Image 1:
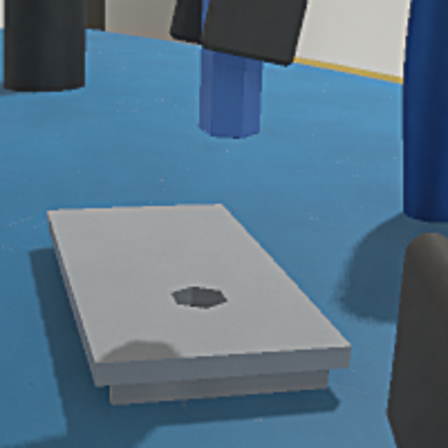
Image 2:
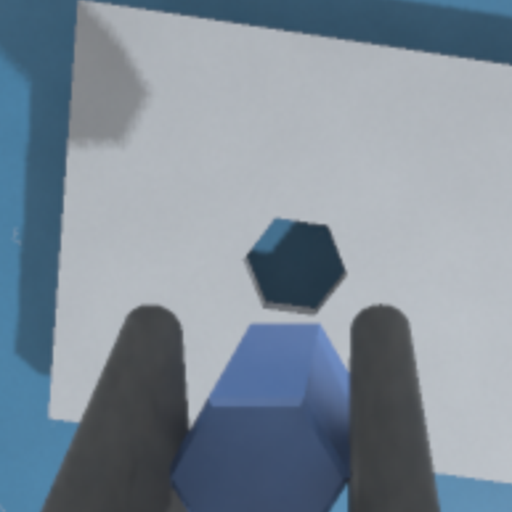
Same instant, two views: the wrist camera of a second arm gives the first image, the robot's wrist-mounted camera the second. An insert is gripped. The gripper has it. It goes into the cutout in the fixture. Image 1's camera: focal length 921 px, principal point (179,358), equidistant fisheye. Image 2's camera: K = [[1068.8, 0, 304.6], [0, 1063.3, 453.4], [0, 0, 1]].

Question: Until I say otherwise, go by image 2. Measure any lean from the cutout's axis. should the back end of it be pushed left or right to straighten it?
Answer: right
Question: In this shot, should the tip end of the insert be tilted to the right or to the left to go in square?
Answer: It should be tilted to the left.
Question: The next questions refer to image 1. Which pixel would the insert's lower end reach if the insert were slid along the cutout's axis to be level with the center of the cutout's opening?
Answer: (220,294)
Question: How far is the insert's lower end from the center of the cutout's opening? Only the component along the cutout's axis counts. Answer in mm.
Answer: 37.4 mm
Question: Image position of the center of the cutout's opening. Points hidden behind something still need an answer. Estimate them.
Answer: (199,297)
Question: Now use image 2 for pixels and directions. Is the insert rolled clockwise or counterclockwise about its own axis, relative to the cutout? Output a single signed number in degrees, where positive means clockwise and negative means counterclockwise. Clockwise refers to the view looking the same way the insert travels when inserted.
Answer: -8
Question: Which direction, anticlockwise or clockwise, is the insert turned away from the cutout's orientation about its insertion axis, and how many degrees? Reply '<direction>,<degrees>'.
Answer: anticlockwise,8
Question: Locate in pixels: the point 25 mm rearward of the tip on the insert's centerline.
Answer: (262,458)
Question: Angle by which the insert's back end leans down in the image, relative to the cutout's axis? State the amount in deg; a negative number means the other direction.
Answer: -1
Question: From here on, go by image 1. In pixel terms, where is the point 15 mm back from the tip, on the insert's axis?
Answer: (231,63)
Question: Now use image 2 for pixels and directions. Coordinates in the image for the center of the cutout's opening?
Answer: (295,267)
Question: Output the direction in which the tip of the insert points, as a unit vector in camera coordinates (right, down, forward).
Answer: [0.05, -0.29, 0.95]
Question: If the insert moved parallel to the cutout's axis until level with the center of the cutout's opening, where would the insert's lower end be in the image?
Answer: (296,307)
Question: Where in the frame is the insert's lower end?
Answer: (286,380)
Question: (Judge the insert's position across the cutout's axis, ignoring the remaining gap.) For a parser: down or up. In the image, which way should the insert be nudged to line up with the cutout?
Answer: up
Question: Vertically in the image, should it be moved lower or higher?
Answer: Higher
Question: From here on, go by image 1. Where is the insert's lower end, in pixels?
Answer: (228,132)
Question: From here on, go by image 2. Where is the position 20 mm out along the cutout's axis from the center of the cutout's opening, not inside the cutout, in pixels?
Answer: (290,295)
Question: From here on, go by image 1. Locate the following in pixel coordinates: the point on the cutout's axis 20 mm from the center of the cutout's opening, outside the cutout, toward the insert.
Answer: (203,211)
